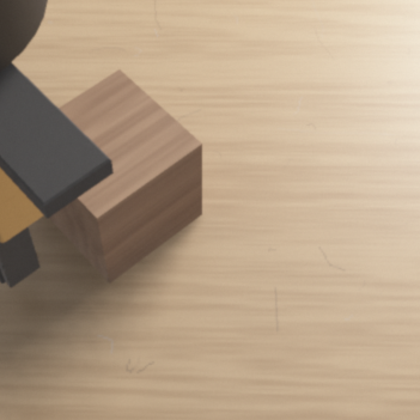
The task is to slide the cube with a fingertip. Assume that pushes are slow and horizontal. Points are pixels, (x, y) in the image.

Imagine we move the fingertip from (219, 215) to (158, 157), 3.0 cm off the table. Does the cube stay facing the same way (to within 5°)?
No
